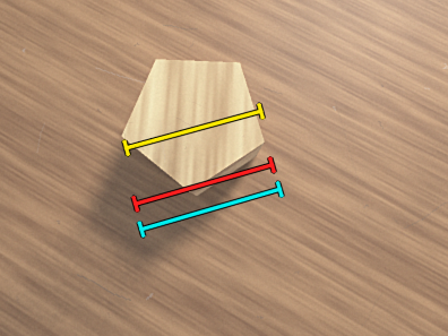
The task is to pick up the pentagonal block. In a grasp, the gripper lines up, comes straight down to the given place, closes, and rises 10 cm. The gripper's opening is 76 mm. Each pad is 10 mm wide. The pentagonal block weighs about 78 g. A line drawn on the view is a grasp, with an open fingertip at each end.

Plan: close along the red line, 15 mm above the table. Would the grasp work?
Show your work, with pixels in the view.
Open fingertips: [135, 203] and [272, 164]
Way in: clear.
The fingers overlap it by 28 mm from their tips.
They meet a corner or a slope.
That's too steep for friction to hold.
Answer: No
